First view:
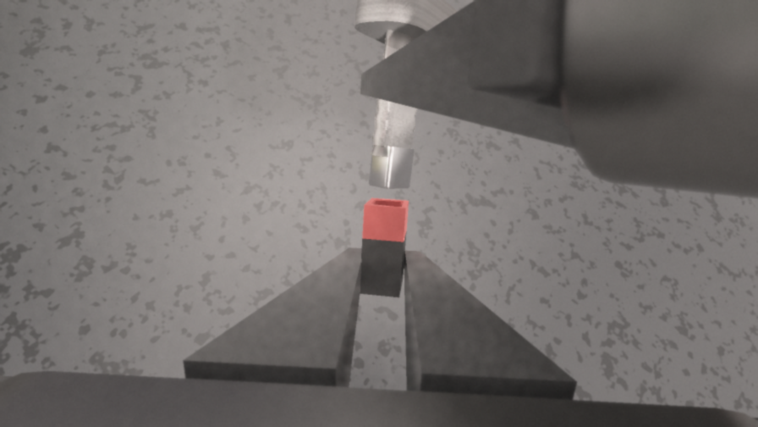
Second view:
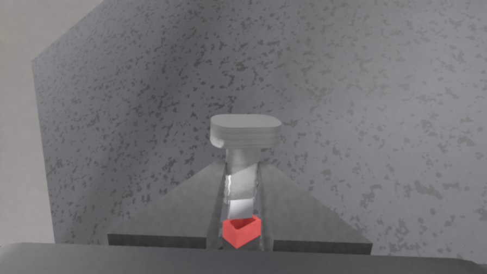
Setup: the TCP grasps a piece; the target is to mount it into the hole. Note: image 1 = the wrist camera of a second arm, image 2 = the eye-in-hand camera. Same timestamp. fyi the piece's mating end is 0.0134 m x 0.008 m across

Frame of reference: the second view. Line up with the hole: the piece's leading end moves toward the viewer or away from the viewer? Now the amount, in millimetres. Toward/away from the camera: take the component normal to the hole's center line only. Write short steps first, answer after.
The second view: leading end at (238, 214), hole at (242, 220)
The first view: leading end at (388, 186), hole at (387, 202)
Let g be the gap along the axis, d the offset away from the second view's camera, and s the offset to the right in the second view
s ≈ -1.8 mm
In the second view it looks 3.2 mm out along the axis: 0.81 g + 0.58 d = 3.2
In the first view it looks -0.2 mm across the axis (right is positive): -0.69 d + 0.73 s = -0.2
Solving: g = 5.1 mm, d = -1.6 mm
Answer: 1.6 mm away

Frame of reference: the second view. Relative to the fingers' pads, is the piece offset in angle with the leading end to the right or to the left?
left

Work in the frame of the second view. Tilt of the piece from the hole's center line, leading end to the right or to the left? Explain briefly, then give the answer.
Leading end at (238, 214)
50 mm back along its center line: (245, 125)
If it were straight, that would be at (241, 124)
The difference has a component of 4.7 px to the right
At about 2.12 px/mm, that's 4.7 / 2.12 = 2.2 mm
Its tail end leans asin(2.2 / 50) = 3° that way, so its leading end points to the left
Answer: left

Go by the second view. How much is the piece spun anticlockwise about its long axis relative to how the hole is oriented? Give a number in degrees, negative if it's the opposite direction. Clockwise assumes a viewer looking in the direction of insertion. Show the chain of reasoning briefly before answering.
Across its leading end, its midline runs from (227, 215) to (250, 213)
Matched to the hole, that would run from (229, 218) to (247, 210)
So it's rolled about 27° clockwise
Answer: -27

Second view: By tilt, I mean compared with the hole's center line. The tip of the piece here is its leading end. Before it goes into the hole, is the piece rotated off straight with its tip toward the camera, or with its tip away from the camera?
It's rotated with its tip away from the camera.

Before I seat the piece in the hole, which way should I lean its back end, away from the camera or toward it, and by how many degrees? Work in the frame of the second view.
Away from the camera, by 2 degrees.
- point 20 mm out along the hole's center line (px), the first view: (392, 136)
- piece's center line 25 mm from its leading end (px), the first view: (398, 101)
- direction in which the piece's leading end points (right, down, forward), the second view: [-0.07, 0.93, 0.35]
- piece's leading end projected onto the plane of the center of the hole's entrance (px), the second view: (238, 222)
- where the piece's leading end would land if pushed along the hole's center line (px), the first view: (386, 203)

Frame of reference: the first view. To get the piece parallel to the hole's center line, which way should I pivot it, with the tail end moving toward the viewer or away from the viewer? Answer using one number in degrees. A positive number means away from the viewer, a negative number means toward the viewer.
-1
